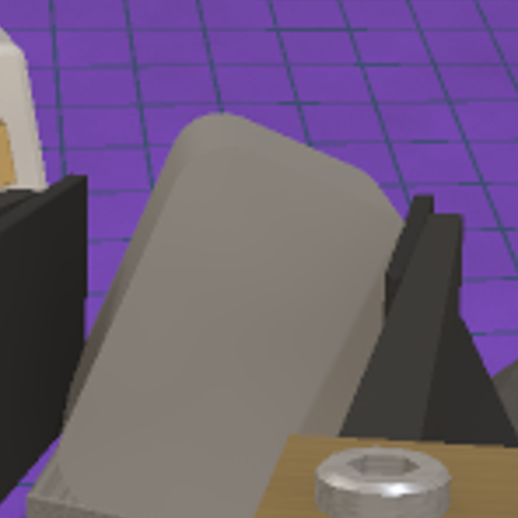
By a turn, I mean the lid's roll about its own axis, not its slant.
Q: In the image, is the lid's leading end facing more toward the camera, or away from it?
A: Away

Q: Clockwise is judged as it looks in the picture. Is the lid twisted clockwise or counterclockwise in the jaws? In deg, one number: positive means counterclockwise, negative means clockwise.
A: -22

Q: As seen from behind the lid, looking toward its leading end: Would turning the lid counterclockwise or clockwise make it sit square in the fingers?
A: Counterclockwise
